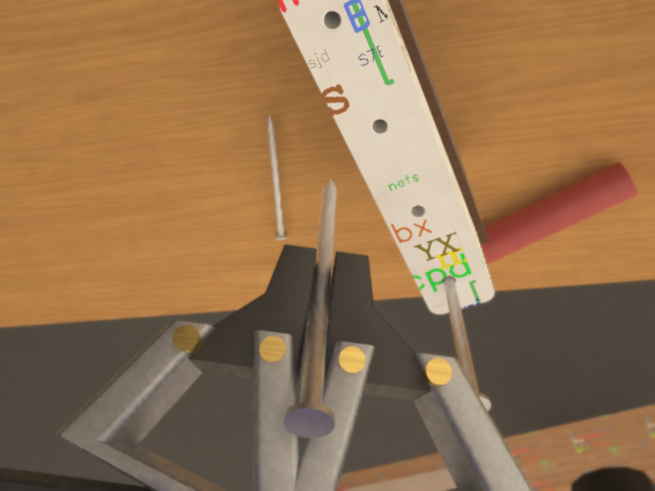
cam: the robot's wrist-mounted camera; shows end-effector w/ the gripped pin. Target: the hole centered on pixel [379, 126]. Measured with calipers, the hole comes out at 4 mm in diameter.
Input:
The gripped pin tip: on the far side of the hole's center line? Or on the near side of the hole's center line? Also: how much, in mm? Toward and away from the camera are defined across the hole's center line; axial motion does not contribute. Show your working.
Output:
Tip at [330, 179], hole at [379, 126]
Gap along the axis ≈ 8.3 mm
Pushed straight in, it lands at [332, 165]
Its miss has a component of 40.7 px to the far side
Scale that way ≈ 3.4 px/mm
Offset = 40.7 / 3.4 = 12.0 mm
Answer: 12.0 mm to the far side
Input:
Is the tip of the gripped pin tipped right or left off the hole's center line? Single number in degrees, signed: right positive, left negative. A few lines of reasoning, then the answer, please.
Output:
Tip at [330, 179]
50 mm back along its center line: [318, 314]
If it were straight, that would be at [313, 309]
The difference has a component of 4.9 px right
At about 5.38 px/mm, that's 4.9 / 5.38 = 0.9 mm
Its rear end leans asin(0.9 / 50) = 1° that way, so its tip points left
Answer: -1
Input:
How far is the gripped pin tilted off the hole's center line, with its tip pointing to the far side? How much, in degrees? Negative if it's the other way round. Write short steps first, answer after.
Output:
If it were straight, the gripped pin would be seen about 29° from end-on
It's seen about 30° from end-on
Its rear end leans 30 - 29 = 1° to the far side, so its tip points to the near side
Answer: -1
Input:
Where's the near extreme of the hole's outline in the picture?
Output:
[380, 119]
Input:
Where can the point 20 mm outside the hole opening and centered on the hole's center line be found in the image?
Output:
[381, 160]
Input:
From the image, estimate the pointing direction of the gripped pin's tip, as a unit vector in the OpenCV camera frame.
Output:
[0.05, -0.61, 0.79]
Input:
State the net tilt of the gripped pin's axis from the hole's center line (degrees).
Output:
2
